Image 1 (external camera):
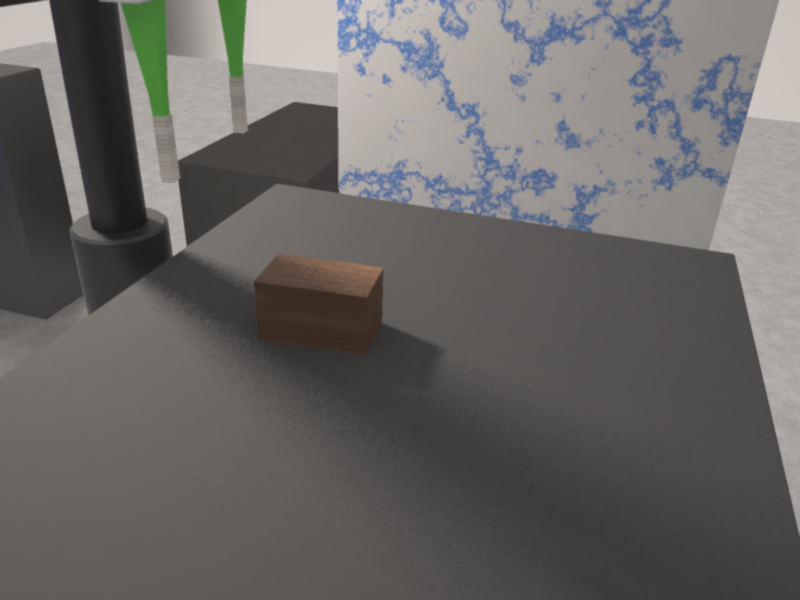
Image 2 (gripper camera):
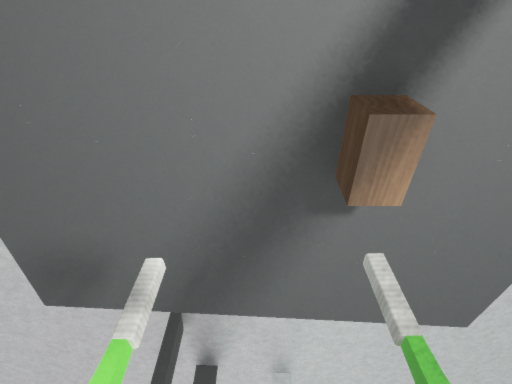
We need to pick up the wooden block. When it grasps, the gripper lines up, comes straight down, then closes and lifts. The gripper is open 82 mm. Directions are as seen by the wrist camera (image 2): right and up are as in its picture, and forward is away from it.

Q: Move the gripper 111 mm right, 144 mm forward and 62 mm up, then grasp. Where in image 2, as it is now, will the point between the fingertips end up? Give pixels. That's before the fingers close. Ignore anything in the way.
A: (376, 156)

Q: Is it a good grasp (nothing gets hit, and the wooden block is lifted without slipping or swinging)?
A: Yes.

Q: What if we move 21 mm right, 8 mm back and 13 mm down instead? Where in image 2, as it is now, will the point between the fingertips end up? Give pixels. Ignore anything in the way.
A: (319, 300)

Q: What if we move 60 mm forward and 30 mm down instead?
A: (260, 284)

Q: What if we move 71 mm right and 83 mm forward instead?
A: (358, 231)

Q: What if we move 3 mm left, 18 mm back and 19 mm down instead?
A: (256, 327)

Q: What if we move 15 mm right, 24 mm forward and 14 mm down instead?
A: (291, 275)

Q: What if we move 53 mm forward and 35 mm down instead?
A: (260, 296)

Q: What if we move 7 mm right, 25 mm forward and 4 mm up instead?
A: (274, 239)
